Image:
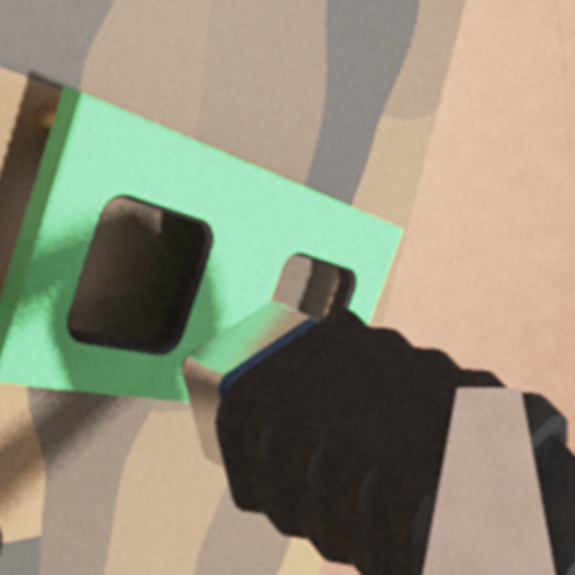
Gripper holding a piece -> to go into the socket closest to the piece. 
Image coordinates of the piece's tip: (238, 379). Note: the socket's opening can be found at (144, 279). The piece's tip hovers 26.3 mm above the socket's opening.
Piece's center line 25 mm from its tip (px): (356, 440)
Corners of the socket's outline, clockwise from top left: (110, 194), (215, 228), (173, 353), (66, 335)
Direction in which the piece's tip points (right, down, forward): [-0.81, -0.40, 0.43]
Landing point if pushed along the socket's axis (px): (129, 322)
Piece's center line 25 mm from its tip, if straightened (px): (356, 440)
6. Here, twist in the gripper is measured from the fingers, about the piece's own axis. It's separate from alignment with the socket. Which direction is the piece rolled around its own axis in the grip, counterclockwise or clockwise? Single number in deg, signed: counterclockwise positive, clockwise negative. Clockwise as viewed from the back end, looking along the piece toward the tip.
0
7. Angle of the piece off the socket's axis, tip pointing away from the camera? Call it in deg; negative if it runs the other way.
0
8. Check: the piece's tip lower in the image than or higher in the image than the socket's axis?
Lower
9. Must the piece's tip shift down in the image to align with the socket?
No
